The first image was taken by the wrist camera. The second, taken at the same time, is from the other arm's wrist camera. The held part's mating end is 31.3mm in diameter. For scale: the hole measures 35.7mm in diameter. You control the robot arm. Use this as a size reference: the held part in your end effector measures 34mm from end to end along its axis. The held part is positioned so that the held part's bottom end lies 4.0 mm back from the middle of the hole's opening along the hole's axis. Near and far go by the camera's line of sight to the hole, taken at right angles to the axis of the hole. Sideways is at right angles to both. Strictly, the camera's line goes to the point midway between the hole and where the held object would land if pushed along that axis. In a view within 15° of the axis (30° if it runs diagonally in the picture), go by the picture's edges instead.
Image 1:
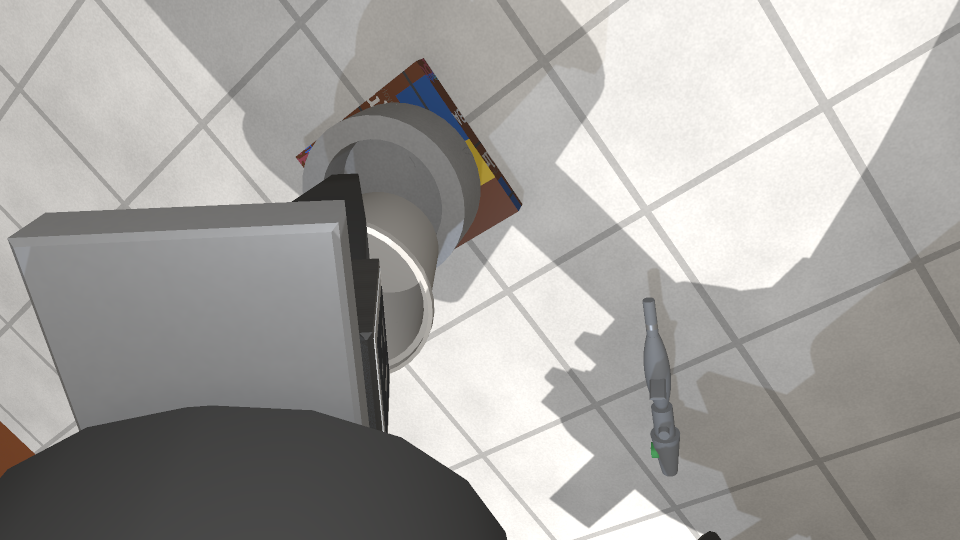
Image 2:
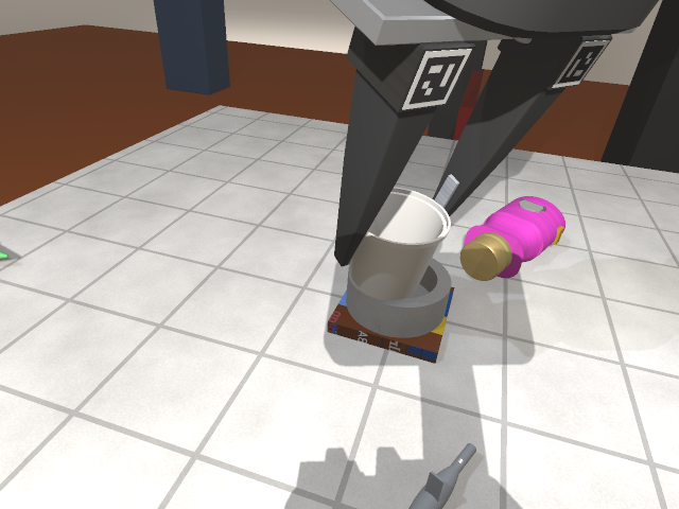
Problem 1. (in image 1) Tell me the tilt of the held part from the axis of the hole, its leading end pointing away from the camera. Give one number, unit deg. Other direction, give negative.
+4.6
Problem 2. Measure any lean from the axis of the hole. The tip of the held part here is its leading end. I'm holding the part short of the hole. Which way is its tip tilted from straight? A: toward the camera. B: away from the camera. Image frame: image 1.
B
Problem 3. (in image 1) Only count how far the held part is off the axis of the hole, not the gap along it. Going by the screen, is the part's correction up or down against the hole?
The correction is up on the screen.
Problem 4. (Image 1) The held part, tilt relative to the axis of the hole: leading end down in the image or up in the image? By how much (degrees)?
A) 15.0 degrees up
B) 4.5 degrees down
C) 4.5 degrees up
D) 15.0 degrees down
C
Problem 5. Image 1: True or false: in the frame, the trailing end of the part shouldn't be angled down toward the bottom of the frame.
True
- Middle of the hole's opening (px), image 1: (381, 202)
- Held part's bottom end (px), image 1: (383, 244)
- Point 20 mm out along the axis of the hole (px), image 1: (350, 228)
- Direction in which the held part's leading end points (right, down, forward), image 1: [0.14, -0.44, 0.89]
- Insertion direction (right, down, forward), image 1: [0.25, -0.43, 0.87]
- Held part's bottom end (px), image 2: (384, 276)
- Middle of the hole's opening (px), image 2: (399, 274)
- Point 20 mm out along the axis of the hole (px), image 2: (405, 238)
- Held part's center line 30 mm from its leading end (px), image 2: (396, 221)
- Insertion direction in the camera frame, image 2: [-0.05, 0.84, 0.54]
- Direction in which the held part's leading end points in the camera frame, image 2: [-0.11, 0.78, 0.62]
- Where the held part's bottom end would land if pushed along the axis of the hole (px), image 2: (383, 283)
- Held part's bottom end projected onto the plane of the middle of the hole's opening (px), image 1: (389, 239)
